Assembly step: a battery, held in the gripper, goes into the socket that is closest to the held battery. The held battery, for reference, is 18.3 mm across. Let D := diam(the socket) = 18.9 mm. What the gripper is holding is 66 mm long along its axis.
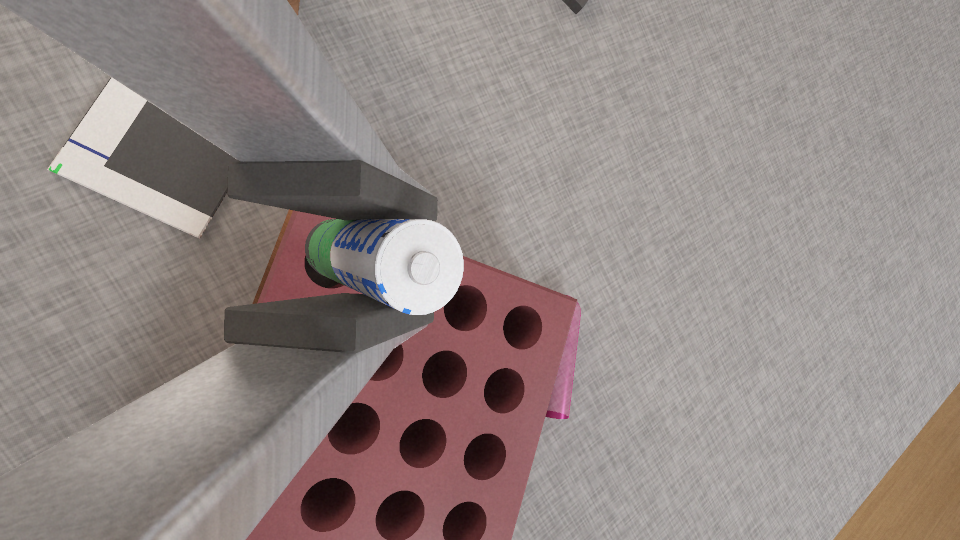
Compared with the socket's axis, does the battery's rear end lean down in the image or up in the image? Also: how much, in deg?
Down, 7°
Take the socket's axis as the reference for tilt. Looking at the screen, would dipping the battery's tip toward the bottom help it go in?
Yes
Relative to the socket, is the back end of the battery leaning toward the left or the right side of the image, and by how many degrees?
Toward the right side, 10 degrees
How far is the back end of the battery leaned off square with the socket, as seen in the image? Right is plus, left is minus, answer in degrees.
10°
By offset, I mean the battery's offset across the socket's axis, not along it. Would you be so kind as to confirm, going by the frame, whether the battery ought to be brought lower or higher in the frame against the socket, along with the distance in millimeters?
Lower, 3.2 mm
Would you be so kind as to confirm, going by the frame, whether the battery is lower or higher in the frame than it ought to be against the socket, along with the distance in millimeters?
Higher, 3.2 mm
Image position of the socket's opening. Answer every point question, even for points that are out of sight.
(331, 262)
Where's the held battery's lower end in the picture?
(335, 248)
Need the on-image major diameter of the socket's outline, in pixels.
54 px
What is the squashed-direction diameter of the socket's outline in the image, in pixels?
51 px
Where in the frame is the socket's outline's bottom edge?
(331, 288)
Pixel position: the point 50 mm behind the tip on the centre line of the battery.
(393, 261)
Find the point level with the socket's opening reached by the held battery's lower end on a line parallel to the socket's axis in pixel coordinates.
(329, 254)
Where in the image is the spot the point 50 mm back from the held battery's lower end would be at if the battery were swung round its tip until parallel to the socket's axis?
(354, 230)
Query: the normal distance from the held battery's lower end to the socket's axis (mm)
3.3 mm
